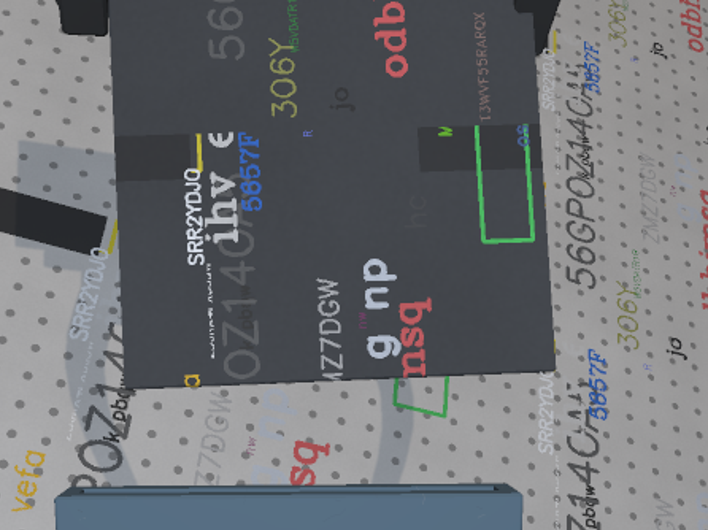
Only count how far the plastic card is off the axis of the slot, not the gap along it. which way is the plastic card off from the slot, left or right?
right
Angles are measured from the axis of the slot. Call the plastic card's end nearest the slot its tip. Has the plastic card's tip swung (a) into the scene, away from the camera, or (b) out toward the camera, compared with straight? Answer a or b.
b
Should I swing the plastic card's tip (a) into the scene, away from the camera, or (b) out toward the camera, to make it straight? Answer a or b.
a
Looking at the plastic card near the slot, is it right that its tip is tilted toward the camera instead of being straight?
Yes
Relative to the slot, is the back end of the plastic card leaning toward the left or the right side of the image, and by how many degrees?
Toward the left side, 3 degrees
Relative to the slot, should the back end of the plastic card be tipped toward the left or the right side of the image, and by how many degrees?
Toward the right side, 3 degrees
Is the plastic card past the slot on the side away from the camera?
No
